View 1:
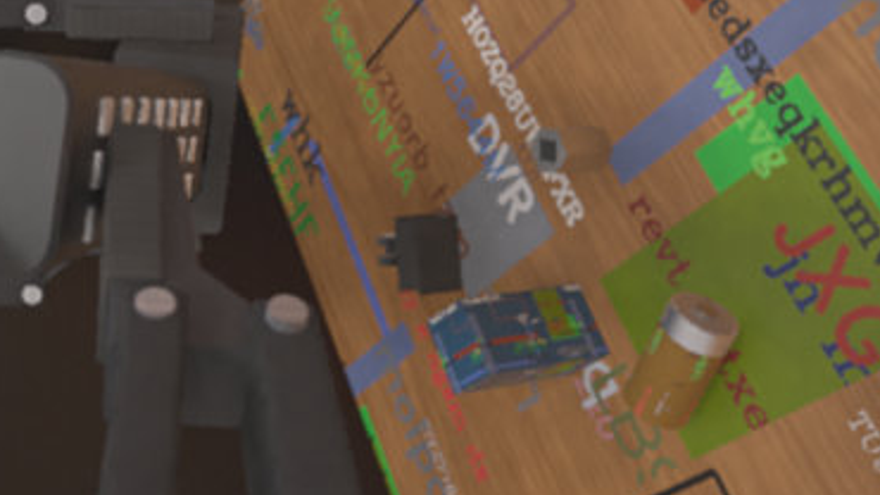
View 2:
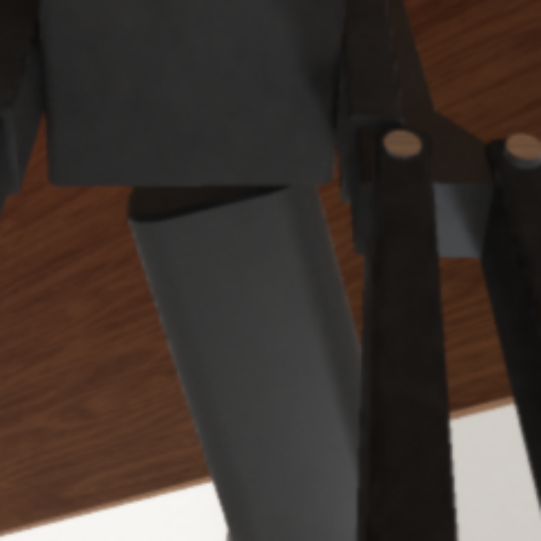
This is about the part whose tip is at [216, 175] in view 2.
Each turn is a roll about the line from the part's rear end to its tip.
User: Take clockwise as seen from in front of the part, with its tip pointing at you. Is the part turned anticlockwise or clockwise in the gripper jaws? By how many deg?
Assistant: 4° anticlockwise
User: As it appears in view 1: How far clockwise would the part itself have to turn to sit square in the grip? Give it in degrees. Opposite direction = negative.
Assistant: -4
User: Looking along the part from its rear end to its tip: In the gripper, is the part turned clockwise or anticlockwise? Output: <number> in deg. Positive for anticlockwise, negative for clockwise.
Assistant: -4
